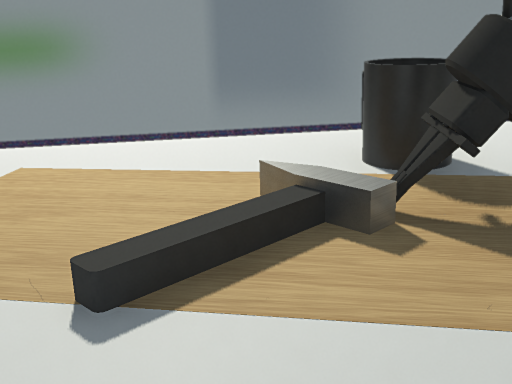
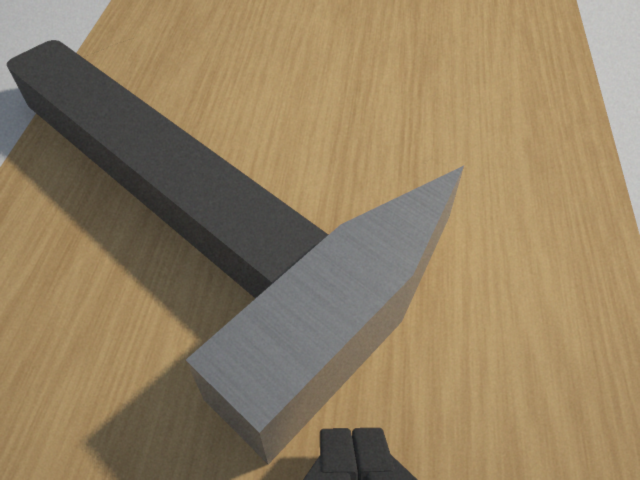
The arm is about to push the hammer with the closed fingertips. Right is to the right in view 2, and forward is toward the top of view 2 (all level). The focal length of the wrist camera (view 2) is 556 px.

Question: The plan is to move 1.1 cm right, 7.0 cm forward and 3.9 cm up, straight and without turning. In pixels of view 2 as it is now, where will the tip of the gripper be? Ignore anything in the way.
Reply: [382, 182]

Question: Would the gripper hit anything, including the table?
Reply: Yes.
